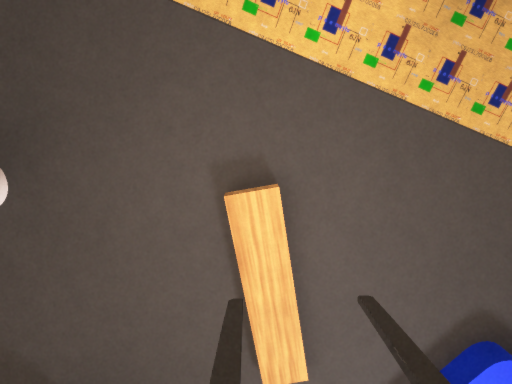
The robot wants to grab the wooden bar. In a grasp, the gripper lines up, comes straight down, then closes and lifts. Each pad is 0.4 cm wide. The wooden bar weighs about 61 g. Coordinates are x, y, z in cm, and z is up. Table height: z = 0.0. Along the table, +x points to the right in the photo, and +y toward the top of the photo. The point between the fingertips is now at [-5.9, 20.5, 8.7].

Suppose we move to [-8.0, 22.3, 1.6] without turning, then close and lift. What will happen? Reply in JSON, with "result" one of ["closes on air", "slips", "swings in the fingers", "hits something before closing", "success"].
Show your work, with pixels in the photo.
Open fingertips: [217, 218] and [291, 217]
Their height above the table: 1.6 cm
Way in: clear.
Between the pads: nothing. They close 0.4 cm short of it.
Answer: {"result": "closes on air"}

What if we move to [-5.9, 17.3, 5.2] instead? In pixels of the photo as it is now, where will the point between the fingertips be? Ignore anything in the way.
[287, 306]

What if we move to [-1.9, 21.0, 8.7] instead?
[379, 289]

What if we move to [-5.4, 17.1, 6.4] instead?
[298, 322]

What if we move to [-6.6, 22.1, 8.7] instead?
[286, 271]

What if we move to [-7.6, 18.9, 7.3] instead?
[263, 308]

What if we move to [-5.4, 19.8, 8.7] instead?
[309, 311]

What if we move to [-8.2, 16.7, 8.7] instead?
[254, 363]

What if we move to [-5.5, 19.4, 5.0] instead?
[292, 275]
